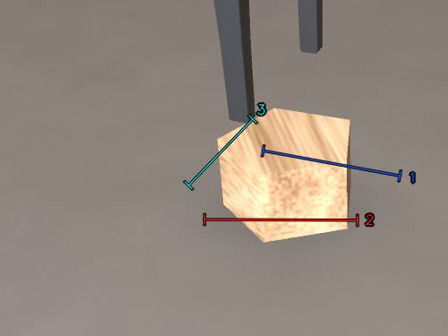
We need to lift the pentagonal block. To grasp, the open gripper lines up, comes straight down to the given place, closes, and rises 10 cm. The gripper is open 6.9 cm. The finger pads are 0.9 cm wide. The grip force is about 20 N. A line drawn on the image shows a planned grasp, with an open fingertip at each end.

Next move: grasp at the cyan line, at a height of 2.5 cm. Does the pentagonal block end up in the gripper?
No
